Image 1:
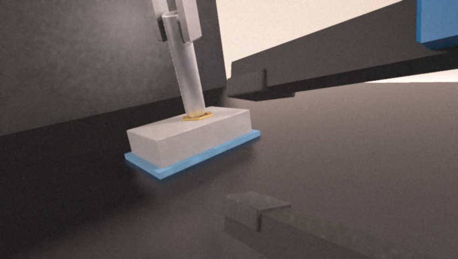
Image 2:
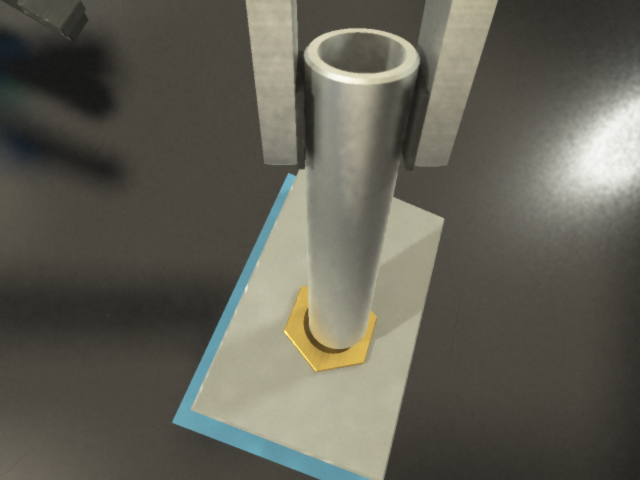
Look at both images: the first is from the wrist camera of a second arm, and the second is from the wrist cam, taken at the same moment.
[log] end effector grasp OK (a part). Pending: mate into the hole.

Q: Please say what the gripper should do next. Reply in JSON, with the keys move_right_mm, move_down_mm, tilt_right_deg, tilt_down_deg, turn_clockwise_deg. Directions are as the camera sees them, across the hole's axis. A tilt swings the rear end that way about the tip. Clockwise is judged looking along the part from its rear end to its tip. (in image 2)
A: {"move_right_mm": -1.3, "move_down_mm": -0.1, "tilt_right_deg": 11, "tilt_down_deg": 17, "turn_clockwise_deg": 0}
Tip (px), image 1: (195, 111)
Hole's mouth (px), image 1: (197, 115)
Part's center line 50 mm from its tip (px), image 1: (186, 69)
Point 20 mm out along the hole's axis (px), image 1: (194, 97)
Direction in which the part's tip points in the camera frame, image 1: [0.11, 0.81, 0.58]
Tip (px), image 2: (338, 321)
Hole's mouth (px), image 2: (332, 323)
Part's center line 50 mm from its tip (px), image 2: (345, 233)
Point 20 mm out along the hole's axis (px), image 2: (345, 311)
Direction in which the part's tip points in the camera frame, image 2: [-0.01, 0.65, 0.76]
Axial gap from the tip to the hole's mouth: 4.0 mm
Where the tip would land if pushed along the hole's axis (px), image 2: (335, 324)
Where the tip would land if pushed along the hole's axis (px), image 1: (196, 115)
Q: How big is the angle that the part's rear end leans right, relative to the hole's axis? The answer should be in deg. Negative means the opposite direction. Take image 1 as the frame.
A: -2.1
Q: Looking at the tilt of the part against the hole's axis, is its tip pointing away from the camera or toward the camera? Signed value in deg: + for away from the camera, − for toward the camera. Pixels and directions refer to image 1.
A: 20.1
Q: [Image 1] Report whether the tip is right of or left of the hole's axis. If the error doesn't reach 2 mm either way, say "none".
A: none
